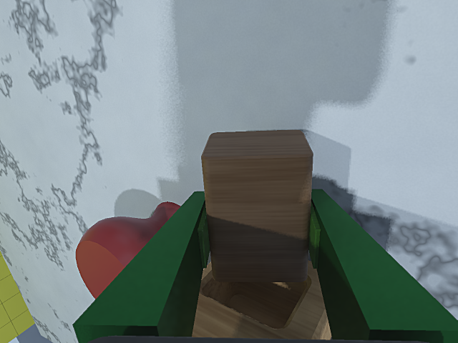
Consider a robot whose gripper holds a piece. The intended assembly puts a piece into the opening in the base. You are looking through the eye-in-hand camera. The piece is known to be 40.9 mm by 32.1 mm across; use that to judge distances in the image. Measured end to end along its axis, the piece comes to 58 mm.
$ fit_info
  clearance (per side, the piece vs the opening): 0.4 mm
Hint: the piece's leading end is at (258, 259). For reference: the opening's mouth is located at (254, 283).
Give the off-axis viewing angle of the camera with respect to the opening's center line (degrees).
46 degrees

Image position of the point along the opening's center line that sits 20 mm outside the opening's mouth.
(255, 249)

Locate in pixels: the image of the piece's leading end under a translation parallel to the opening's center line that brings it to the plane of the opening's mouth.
(258, 276)

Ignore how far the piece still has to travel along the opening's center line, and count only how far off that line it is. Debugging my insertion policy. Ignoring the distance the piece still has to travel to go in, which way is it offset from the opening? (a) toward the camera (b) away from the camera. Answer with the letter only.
b

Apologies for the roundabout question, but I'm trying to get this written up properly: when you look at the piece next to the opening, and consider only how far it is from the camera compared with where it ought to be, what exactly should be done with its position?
Move it closer to the camera

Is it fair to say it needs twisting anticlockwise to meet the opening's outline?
No

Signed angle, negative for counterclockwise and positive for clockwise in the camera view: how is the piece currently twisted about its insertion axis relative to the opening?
-29°

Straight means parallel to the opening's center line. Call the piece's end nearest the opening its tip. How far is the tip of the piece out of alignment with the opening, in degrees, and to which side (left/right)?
2 degrees, right

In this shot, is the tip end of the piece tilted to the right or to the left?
It's tilted to the right.

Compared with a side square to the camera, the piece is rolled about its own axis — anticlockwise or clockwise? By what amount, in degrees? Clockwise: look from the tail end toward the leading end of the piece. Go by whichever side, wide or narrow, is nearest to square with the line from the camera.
0 degrees
